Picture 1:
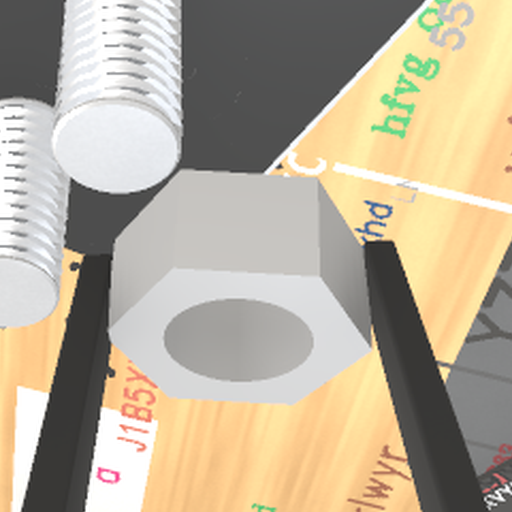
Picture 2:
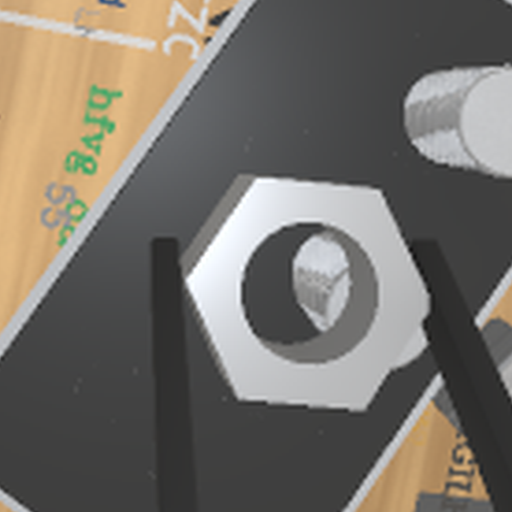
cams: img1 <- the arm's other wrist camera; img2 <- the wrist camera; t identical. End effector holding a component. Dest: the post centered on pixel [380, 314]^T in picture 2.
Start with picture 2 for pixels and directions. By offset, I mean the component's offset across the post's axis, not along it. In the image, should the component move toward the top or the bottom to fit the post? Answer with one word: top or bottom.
bottom

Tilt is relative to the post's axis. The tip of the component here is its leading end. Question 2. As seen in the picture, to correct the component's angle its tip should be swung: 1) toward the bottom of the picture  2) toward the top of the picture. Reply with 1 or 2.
2

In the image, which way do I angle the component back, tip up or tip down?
Tip up

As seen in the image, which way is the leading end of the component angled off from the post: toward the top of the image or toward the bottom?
bottom

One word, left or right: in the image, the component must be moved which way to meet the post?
right

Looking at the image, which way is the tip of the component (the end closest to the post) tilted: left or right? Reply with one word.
left

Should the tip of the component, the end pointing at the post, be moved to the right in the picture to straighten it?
Yes

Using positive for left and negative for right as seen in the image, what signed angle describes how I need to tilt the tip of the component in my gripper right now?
-4°
